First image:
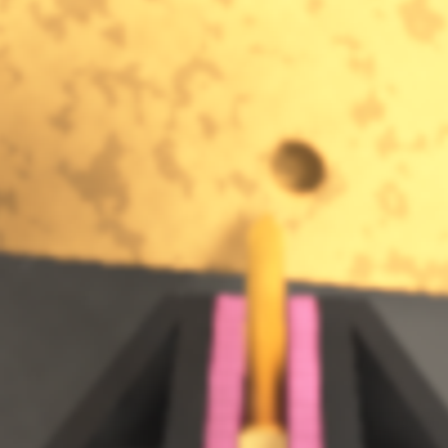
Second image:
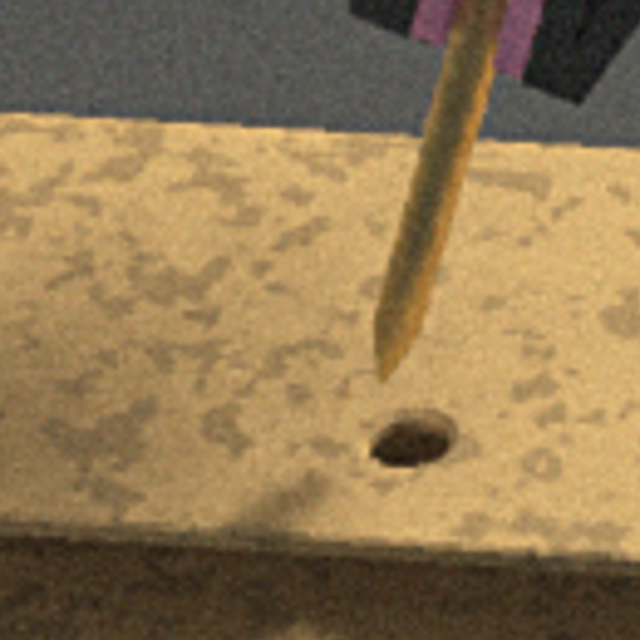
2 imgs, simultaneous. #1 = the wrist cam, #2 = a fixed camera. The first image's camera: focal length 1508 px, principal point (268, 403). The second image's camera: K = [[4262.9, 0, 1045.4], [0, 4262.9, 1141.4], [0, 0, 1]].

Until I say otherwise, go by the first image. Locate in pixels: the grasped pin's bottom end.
(267, 214)
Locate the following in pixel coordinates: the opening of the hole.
(294, 171)
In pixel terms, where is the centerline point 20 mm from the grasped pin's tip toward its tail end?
(265, 295)
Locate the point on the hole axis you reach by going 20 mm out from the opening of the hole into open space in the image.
(231, 238)
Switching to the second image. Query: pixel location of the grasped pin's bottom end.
(381, 382)
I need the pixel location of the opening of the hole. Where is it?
(408, 436)
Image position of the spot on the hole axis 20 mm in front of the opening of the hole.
(379, 226)
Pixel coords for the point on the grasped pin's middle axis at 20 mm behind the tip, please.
(435, 186)
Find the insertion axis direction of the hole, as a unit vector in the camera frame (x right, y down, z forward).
[0.00, 0.69, 0.72]
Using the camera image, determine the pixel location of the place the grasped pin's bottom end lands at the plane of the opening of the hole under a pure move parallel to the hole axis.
(391, 454)
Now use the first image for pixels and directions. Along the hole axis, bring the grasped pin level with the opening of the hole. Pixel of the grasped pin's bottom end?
(288, 191)
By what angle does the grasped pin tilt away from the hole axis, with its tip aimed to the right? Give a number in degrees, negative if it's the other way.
-19
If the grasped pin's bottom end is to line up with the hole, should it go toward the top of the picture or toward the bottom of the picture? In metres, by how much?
up, 0.003 m
